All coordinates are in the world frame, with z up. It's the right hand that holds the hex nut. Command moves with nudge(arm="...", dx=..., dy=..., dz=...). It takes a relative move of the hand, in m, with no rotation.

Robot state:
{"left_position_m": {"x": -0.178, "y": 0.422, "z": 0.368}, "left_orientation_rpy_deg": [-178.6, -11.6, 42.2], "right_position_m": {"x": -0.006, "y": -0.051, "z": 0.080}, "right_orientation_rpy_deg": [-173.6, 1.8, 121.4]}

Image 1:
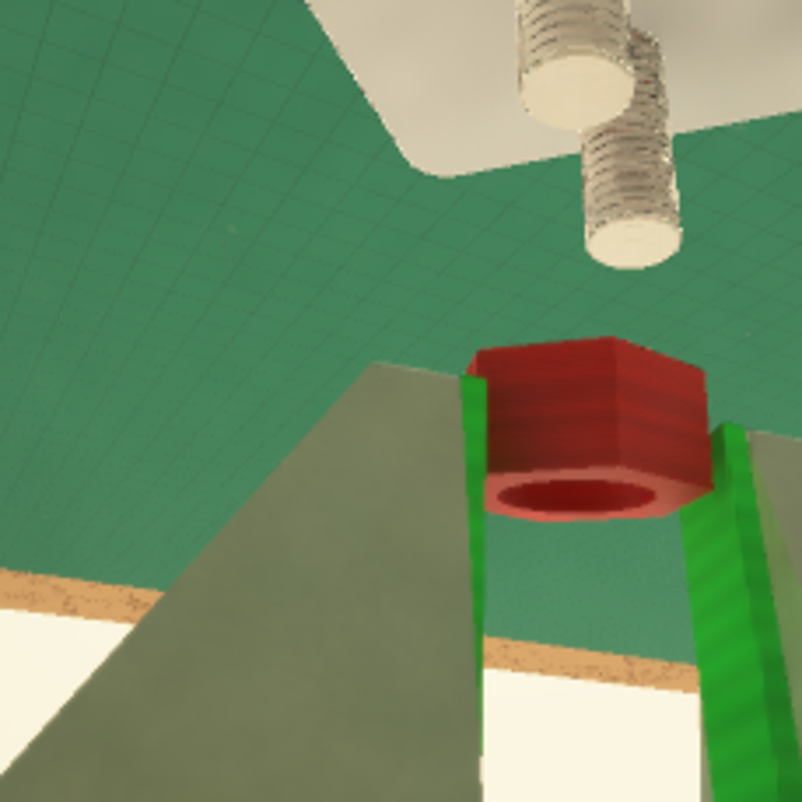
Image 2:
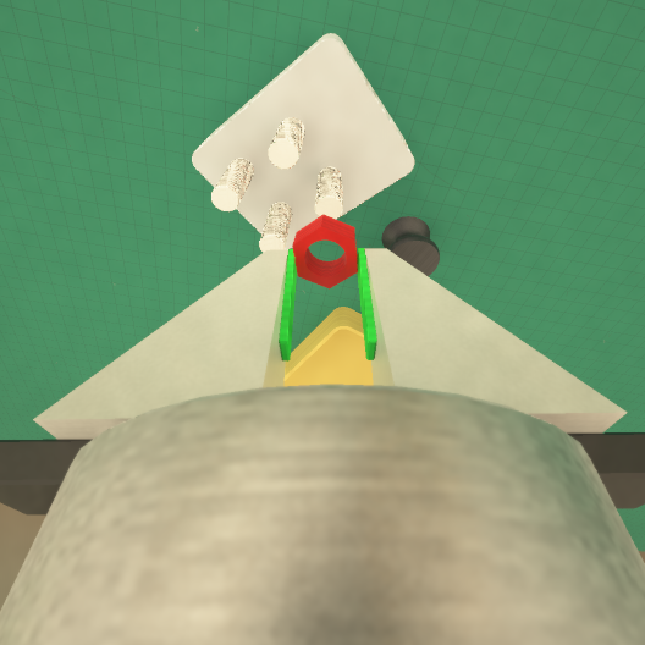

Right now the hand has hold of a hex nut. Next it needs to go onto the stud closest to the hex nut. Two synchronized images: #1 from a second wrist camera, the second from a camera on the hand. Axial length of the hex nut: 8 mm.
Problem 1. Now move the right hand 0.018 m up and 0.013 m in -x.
nudge(arm="right", dx=-0.013, dy=0.000, dz=0.018)
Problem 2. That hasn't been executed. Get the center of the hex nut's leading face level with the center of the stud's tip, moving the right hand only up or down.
nudge(arm="right", dx=0.000, dy=0.000, dz=-0.025)
